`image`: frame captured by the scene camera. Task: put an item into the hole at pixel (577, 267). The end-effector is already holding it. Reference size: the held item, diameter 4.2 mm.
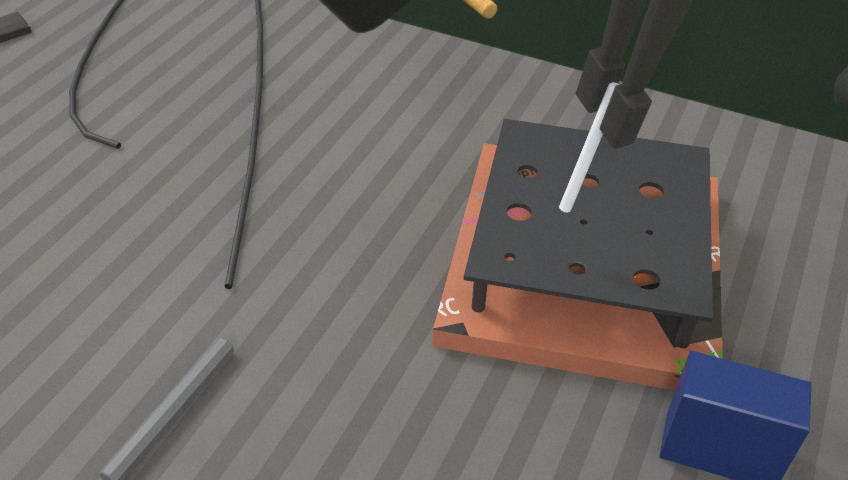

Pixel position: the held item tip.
(564, 209)

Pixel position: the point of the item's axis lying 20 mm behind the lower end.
(583, 162)

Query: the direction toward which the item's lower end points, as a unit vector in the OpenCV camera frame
[-0.22, 0.74, 0.63]

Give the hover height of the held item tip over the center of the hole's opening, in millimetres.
19.2 mm

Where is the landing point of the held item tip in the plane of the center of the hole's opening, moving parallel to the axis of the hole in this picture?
(557, 248)

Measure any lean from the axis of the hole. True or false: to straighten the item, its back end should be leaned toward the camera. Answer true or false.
true

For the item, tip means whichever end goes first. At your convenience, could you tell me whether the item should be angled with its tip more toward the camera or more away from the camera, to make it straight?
Away

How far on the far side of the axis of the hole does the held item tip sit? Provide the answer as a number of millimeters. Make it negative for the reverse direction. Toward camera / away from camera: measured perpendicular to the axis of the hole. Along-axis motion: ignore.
+7.5

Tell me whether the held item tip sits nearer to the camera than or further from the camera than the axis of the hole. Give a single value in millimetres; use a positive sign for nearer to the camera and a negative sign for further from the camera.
-7.5

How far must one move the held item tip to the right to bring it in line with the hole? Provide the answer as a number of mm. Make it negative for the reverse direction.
+8.0

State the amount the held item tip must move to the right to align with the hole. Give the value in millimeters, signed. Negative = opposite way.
+8.0

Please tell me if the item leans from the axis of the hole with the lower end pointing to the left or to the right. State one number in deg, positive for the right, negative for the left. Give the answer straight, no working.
-10

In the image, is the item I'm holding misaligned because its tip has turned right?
No

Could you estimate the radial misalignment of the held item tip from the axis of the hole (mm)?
11.0 mm

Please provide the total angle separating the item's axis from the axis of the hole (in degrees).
12°
